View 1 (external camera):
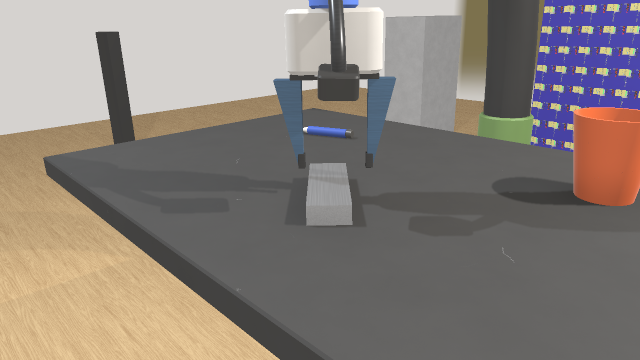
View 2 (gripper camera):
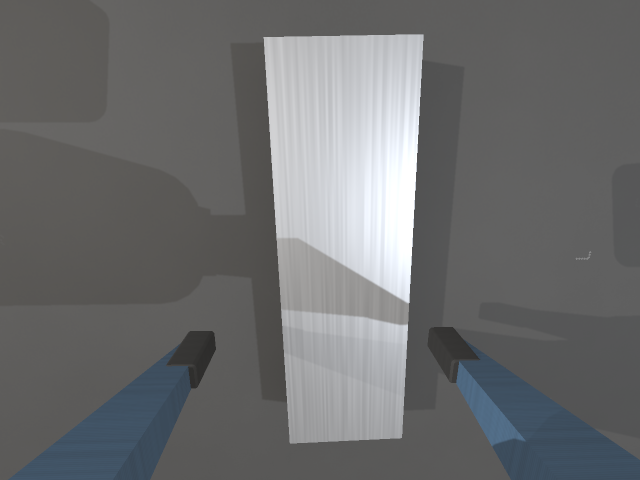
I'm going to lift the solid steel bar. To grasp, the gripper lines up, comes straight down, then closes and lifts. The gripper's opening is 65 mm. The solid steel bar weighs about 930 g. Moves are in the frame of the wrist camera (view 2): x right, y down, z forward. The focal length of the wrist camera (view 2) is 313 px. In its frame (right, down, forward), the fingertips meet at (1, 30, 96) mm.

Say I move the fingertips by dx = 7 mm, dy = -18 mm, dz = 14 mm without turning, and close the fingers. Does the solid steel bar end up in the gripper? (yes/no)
yes

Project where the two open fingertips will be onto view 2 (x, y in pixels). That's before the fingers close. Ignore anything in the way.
(250, 276) and (434, 274)

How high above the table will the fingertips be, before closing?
13 mm

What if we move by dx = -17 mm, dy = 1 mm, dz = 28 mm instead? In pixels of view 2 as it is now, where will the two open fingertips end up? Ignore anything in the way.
(195, 319) and (360, 317)

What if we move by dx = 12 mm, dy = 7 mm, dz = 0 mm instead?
(254, 365) and (465, 361)

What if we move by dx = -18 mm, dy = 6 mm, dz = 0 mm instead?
(157, 360) and (370, 356)
